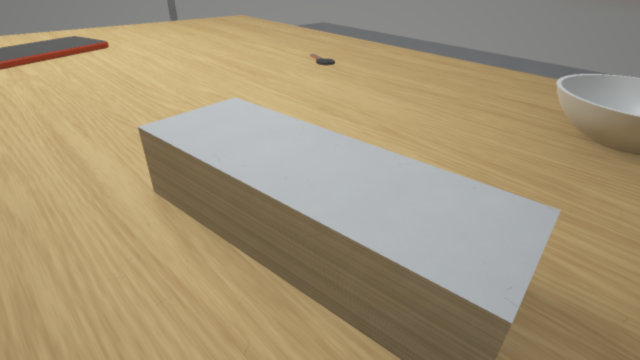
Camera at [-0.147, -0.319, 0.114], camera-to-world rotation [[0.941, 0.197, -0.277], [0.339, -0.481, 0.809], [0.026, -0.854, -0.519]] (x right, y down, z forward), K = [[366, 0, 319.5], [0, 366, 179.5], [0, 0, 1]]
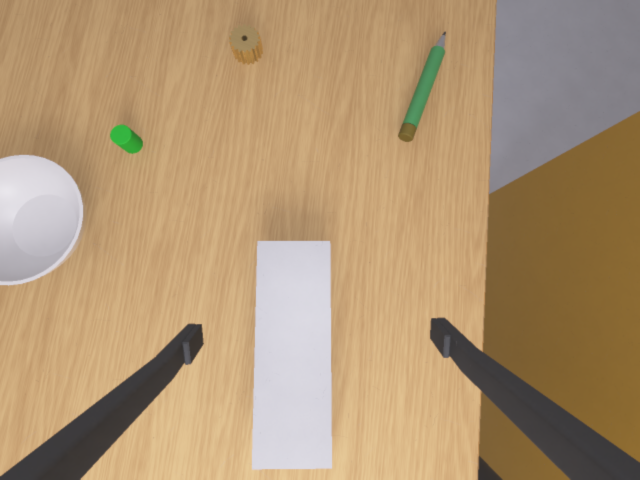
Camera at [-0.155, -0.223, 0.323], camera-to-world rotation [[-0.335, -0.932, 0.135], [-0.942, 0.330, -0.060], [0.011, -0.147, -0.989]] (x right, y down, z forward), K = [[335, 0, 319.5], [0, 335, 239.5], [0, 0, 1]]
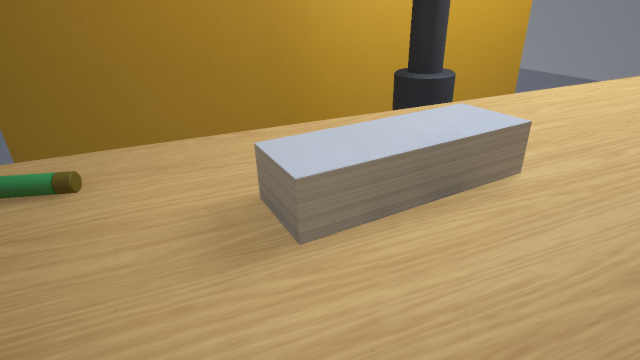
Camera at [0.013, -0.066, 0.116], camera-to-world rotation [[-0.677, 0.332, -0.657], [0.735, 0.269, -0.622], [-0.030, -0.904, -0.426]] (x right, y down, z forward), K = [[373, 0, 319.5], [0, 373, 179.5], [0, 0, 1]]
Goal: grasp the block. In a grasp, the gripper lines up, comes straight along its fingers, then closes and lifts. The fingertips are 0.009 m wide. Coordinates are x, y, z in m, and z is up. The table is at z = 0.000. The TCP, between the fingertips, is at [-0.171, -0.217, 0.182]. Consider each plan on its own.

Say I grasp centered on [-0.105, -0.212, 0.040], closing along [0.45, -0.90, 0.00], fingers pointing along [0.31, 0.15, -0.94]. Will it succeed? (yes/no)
no

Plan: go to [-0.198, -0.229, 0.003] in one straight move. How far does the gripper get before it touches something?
About 0.144 m

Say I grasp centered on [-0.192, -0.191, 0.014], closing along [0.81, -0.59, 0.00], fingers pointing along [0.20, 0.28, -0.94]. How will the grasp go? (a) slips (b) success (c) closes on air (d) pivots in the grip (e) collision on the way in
e

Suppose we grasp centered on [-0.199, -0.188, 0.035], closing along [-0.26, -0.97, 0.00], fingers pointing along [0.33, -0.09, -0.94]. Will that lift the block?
Yes

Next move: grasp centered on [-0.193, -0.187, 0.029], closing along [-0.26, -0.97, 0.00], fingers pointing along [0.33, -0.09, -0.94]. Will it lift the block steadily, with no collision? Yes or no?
Yes

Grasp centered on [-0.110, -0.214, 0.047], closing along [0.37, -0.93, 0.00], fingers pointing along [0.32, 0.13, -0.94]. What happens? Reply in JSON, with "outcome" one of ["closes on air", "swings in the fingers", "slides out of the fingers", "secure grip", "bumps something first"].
{"outcome": "closes on air"}

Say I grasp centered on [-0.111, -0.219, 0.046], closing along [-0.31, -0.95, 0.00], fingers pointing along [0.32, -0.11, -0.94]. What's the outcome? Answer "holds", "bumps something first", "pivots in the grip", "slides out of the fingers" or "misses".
misses

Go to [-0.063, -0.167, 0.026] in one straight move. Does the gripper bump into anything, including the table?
No.

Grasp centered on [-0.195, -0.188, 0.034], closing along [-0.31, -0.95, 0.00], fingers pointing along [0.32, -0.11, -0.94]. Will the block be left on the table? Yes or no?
No

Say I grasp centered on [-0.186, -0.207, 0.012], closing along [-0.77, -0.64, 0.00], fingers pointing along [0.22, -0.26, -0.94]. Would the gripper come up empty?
Yes.

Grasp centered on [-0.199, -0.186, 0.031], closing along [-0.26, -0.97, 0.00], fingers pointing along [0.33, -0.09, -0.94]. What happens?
It's held firmly, and lifts cleanly.

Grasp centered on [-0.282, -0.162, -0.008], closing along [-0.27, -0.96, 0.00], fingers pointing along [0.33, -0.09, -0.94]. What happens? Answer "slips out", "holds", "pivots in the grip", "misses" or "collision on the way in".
collision on the way in

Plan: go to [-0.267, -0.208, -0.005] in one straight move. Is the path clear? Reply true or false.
false
